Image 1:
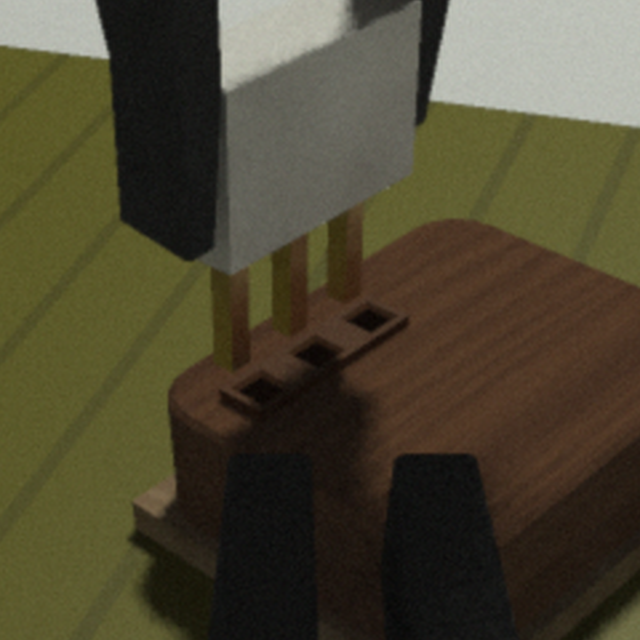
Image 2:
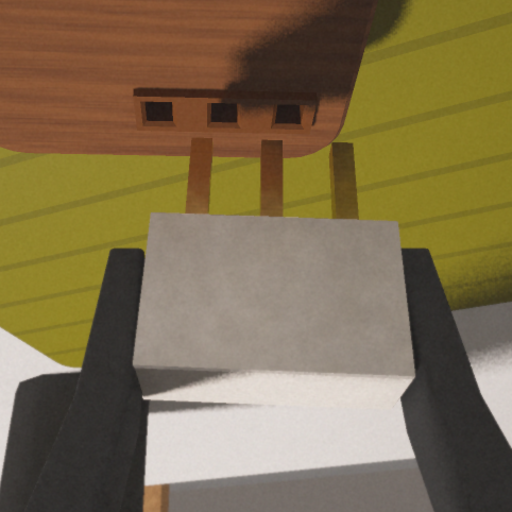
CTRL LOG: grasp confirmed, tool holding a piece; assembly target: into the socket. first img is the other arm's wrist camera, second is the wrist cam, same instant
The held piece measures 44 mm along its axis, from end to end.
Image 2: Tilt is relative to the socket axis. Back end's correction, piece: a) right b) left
a
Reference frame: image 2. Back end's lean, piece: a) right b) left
b
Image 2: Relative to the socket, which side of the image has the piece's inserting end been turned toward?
Right
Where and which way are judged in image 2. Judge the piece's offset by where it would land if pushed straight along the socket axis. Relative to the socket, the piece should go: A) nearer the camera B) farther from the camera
B
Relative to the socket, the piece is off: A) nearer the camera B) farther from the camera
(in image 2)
A
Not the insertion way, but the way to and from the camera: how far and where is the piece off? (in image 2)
2 mm too close to the camera
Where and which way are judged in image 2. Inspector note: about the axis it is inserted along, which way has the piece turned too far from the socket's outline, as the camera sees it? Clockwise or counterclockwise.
counterclockwise
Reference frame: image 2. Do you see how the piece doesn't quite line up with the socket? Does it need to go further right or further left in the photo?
It needs to go further left.
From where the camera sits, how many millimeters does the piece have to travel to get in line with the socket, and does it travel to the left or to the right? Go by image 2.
8 mm, to the left
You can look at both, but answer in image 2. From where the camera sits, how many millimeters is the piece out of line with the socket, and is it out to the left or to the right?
8 mm, to the right
